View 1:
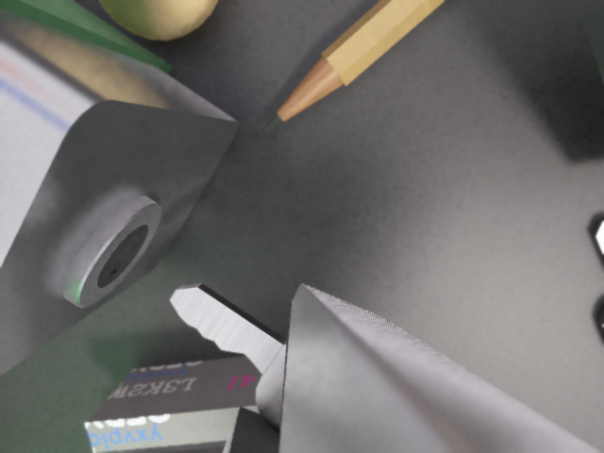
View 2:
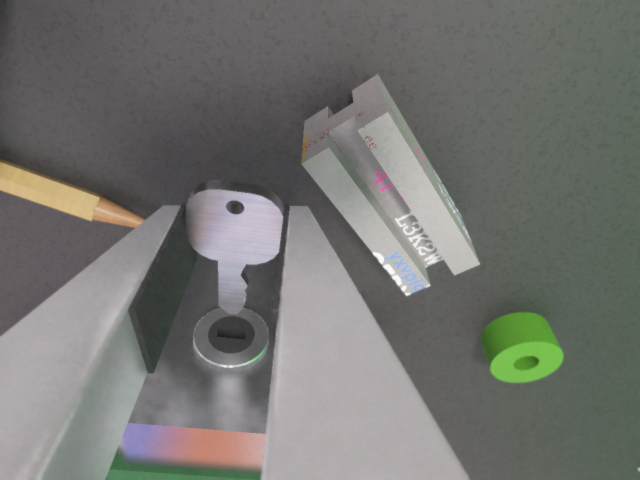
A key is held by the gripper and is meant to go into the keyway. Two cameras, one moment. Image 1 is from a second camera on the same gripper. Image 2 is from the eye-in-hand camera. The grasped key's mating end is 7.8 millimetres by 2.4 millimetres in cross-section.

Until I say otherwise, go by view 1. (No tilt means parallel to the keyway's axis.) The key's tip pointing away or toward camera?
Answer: away
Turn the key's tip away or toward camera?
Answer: toward
